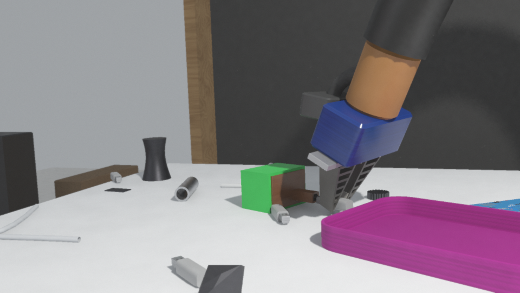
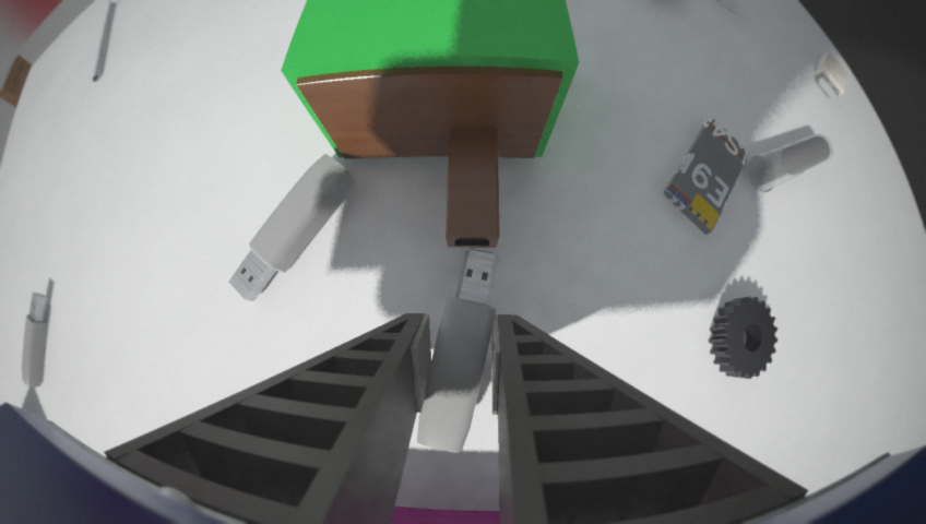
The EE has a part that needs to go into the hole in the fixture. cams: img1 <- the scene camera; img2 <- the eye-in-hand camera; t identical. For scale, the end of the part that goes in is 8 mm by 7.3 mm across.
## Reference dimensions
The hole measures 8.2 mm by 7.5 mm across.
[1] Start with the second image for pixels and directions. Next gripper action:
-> Swing the part's back end 11° to the right, pivoting on its leading end. Roll it 3° clockwise, as seen from its back end. Shift the part 2.4 mm to the left and 2.2 mm nearer to the camera. Then push it straight in.

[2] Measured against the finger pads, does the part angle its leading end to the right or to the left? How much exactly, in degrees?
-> 11° right
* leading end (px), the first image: x=318, y=199
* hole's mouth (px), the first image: x=315, y=197
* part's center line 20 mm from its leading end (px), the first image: x=331, y=201
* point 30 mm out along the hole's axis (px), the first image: x=339, y=200
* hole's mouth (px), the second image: x=472, y=241
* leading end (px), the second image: x=482, y=254
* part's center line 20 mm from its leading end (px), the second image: x=464, y=337
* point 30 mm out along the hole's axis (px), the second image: x=470, y=373
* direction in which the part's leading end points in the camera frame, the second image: [0.21, -0.95, 0.21]
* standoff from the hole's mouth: 2.4 mm
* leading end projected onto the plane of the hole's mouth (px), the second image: x=482, y=244
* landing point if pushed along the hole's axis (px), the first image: x=317, y=198

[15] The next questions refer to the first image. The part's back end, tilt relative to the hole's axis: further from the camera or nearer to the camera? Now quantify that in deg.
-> 11° nearer

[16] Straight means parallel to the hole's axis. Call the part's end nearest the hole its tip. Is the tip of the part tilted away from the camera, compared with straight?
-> Yes

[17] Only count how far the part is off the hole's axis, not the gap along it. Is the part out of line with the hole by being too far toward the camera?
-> No

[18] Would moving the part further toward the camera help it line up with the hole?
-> Yes
